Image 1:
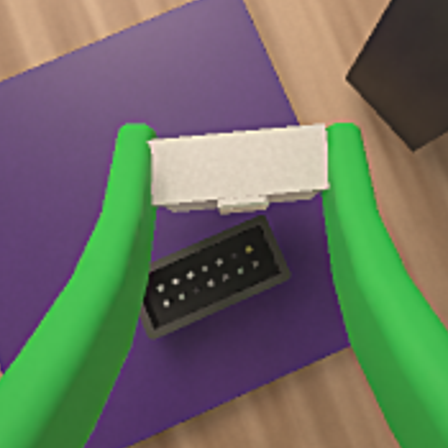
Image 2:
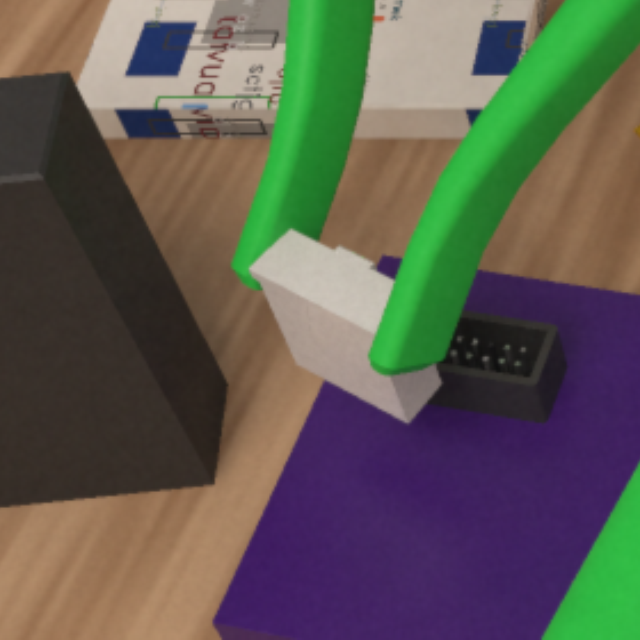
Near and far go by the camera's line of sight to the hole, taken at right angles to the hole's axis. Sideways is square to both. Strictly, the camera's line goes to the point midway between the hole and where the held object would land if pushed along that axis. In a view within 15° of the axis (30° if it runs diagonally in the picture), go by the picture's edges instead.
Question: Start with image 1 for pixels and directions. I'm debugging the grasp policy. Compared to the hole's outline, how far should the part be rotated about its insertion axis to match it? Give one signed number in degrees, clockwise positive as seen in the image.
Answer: -18.1°
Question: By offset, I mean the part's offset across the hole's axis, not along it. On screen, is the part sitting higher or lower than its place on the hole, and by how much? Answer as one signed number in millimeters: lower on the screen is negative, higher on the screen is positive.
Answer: +14.3 mm
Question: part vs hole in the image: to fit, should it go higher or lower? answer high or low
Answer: low
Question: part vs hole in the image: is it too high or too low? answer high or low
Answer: high
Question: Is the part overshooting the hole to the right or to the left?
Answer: right
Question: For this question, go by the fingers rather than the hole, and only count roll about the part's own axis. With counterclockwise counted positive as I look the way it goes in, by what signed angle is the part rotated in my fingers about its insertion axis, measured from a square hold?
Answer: 5.1°
